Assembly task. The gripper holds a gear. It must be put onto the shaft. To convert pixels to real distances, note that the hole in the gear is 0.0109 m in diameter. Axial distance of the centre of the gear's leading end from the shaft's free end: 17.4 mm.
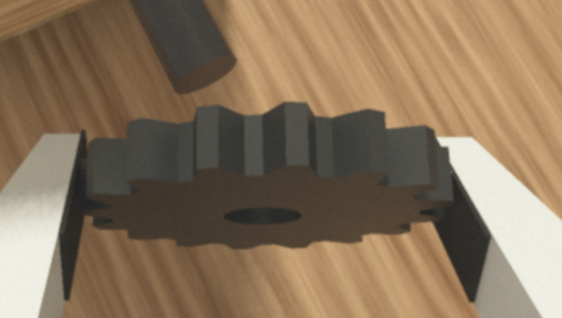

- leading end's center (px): (261, 165)
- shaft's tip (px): (205, 75)
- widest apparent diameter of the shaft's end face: 70 px
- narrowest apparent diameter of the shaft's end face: 22 px
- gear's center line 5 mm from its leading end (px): (262, 199)
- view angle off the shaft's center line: 71 deg
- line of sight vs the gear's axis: 74 deg
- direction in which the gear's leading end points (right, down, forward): [0.00, -0.96, 0.27]
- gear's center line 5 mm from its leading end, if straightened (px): (277, 196)
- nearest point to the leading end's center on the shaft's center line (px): (257, 174)
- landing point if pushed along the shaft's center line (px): (207, 62)
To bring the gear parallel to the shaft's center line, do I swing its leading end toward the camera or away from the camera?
toward
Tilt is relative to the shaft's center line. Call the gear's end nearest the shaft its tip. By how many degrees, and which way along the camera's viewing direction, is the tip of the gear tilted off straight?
7° away from the camera
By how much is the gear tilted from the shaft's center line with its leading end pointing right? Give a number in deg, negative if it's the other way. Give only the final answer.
25
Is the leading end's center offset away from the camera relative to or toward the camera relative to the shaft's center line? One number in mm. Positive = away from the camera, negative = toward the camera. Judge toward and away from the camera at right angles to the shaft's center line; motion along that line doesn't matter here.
-4.6
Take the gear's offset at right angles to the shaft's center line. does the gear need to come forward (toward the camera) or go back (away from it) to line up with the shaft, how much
back, 4.6 mm
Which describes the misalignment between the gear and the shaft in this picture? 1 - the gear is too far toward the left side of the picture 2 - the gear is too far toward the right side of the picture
2
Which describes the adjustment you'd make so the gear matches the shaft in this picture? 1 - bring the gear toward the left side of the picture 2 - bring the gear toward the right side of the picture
1
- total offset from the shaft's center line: 4.7 mm
